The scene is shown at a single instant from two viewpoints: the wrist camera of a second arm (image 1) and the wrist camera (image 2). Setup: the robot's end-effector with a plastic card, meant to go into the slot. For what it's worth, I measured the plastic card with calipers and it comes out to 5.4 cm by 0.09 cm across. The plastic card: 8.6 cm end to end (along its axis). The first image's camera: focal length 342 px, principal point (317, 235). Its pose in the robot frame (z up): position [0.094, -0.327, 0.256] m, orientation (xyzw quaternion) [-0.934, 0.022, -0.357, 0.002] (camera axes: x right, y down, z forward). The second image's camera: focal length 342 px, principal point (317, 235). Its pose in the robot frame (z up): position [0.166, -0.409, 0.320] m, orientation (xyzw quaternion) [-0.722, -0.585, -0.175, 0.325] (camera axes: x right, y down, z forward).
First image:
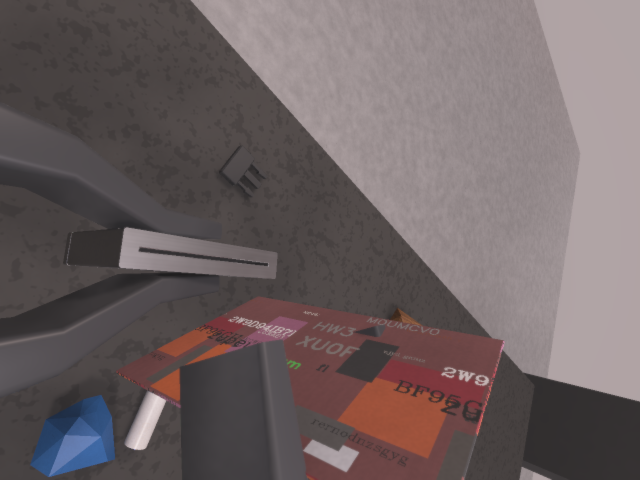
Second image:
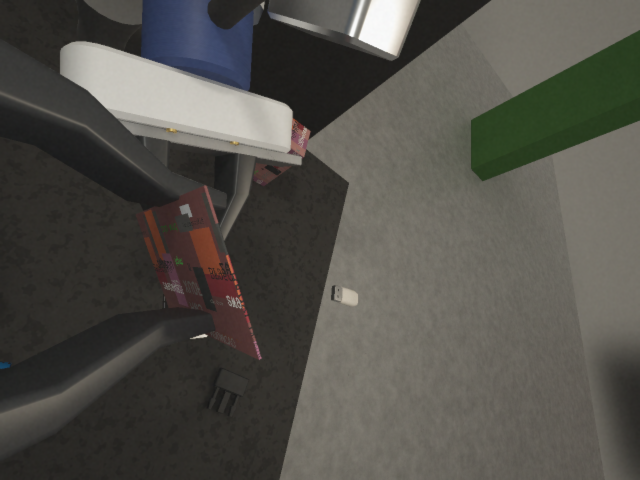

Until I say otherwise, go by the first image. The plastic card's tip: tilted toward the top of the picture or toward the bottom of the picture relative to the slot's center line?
Up
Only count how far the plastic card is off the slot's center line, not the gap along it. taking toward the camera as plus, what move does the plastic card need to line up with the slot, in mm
-2.5 mm
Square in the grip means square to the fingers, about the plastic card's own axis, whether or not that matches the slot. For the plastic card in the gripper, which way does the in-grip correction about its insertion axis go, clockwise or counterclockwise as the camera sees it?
clockwise
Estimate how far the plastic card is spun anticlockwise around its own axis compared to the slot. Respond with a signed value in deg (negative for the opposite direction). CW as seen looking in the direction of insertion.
22
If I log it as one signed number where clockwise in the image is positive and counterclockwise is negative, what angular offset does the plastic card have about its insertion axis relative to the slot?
-22°
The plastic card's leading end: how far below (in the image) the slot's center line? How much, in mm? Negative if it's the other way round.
23.6
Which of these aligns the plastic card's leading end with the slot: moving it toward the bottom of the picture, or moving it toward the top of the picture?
Up
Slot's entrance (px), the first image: (215, 258)
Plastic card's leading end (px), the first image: (200, 327)
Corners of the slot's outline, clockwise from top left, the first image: (143, 247), (266, 263), (266, 266), (142, 251)
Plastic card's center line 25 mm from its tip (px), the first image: (253, 343)
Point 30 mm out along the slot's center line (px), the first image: (280, 259)
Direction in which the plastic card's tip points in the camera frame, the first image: [-0.81, -0.02, 0.58]
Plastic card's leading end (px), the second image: (155, 267)
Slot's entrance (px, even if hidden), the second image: (200, 276)
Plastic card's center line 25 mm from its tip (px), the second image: (171, 269)
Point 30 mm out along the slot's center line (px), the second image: (228, 279)
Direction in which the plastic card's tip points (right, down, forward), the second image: [-0.63, 0.04, 0.77]
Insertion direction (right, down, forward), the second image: [-0.67, 0.04, 0.74]
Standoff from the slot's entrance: 0.8 mm
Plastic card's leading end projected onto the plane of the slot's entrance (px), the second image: (154, 267)
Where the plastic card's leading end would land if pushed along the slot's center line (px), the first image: (198, 327)
